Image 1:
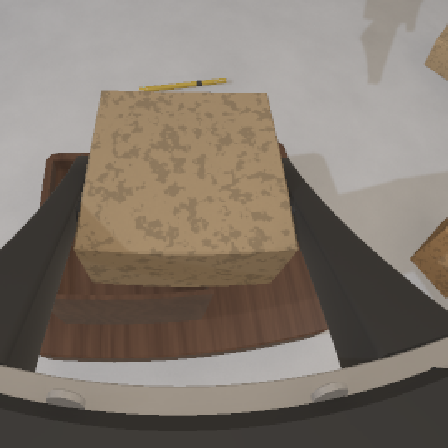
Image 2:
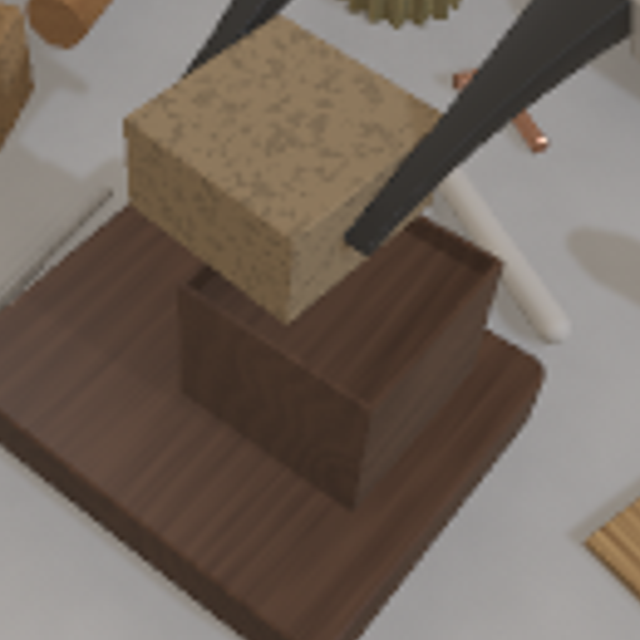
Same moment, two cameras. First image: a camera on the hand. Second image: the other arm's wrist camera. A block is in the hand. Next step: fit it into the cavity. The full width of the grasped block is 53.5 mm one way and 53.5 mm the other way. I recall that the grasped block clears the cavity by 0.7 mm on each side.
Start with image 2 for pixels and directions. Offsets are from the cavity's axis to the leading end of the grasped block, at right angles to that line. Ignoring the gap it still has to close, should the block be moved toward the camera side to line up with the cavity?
Yes
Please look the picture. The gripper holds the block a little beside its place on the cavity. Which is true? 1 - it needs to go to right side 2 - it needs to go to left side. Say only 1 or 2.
1
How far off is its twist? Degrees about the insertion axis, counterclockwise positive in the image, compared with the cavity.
-5
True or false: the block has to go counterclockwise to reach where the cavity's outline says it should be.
True.
